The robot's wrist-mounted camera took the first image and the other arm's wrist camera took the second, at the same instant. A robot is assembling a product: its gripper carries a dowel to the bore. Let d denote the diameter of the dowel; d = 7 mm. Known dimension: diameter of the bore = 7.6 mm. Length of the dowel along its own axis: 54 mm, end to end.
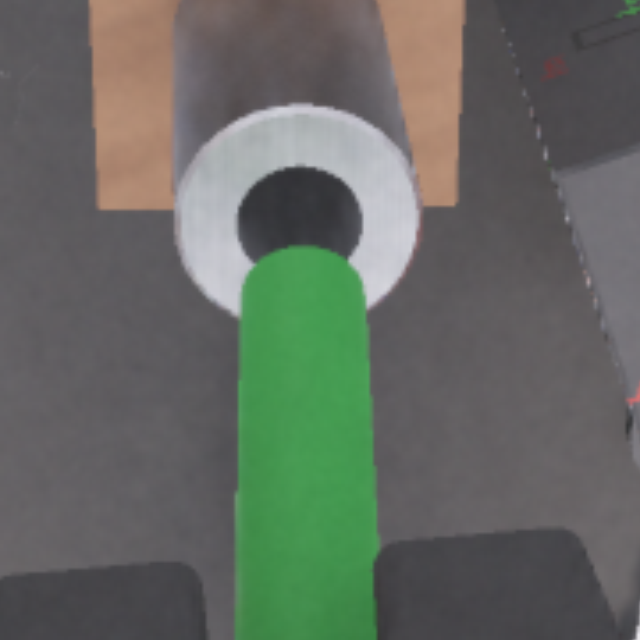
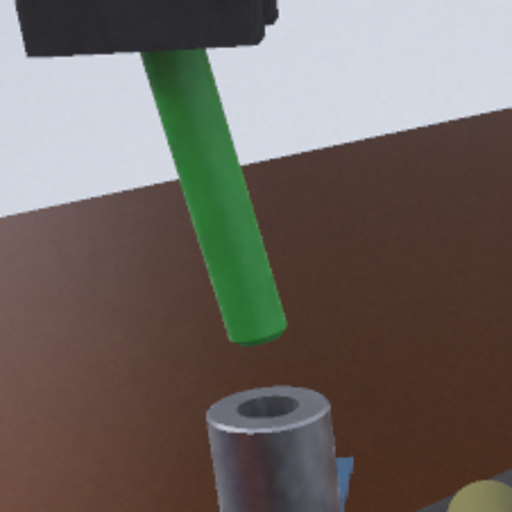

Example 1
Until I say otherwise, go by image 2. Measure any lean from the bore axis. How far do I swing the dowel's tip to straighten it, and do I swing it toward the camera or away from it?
4°, away from the camera

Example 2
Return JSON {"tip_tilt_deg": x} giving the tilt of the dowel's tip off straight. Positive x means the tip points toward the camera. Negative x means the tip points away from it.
{"tip_tilt_deg": 4}

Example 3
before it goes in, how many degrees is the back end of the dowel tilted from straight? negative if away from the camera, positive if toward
-4°

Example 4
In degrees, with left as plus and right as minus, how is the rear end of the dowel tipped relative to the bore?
+9°

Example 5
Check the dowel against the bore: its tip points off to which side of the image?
Right
